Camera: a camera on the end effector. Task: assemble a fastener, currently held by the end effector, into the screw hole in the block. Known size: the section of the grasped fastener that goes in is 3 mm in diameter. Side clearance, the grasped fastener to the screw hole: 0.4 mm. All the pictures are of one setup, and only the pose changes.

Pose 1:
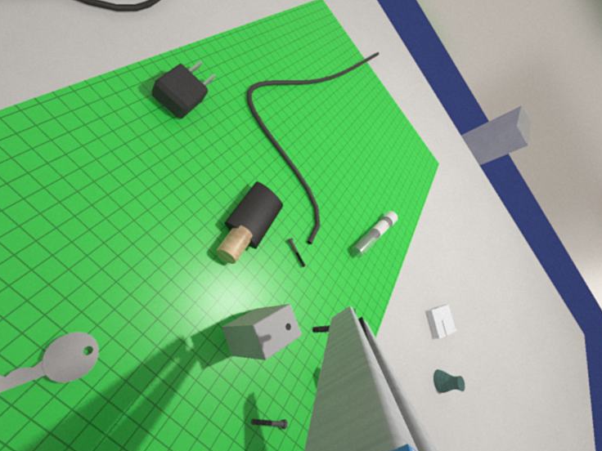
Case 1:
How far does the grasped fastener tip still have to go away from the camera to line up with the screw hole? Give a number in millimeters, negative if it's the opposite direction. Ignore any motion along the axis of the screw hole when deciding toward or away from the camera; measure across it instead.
1

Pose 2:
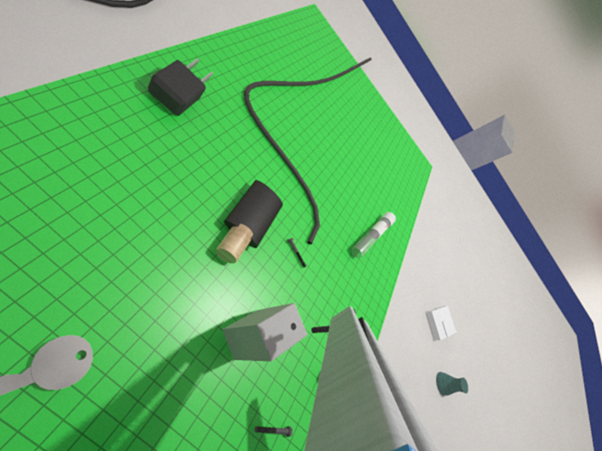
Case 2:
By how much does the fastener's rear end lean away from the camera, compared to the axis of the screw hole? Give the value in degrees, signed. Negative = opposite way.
0.0
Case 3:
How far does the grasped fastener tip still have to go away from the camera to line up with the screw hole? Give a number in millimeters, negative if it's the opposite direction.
1

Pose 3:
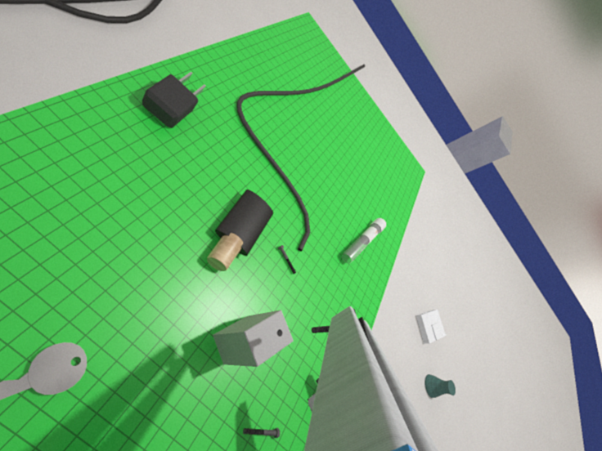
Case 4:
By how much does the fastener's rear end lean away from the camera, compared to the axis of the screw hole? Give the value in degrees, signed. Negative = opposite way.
0.0
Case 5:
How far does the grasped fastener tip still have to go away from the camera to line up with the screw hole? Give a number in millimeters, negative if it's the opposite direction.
0

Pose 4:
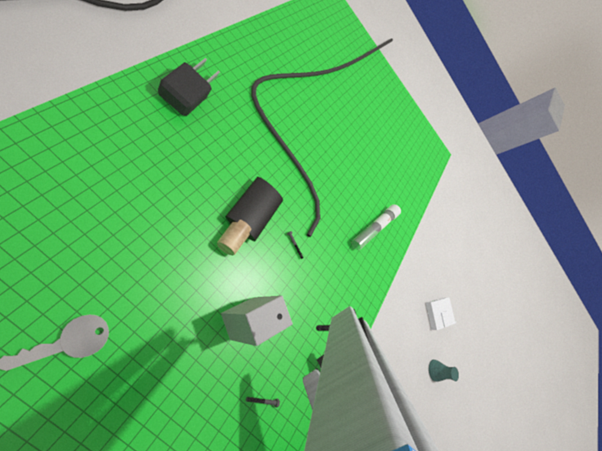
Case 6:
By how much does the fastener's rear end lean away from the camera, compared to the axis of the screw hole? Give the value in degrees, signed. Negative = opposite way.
-4.9

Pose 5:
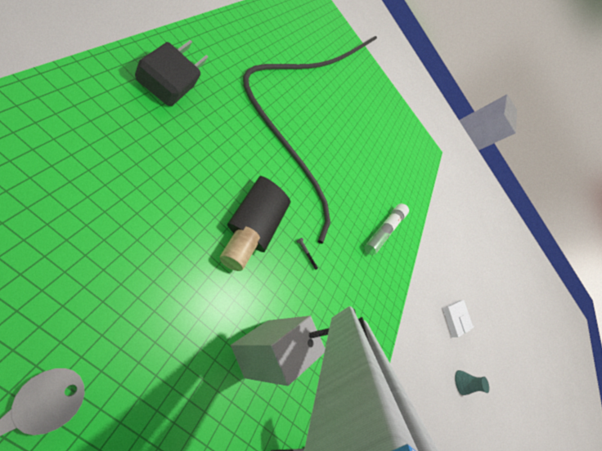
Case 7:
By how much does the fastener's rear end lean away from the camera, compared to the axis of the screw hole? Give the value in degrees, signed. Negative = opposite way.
7.6

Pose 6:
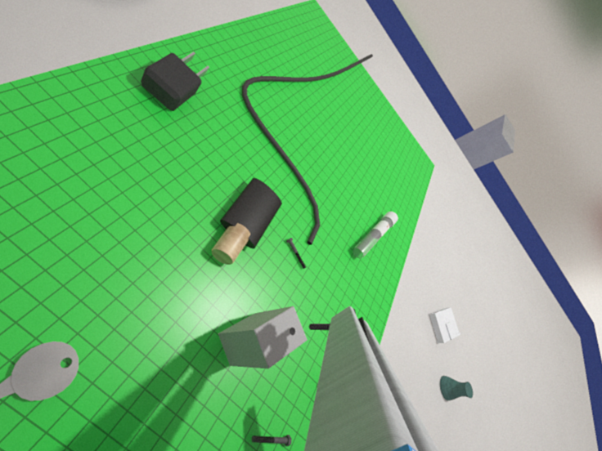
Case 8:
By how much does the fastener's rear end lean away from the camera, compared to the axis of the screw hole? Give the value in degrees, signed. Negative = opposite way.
3.1
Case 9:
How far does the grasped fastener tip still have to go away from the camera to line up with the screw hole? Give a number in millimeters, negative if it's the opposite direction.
-3
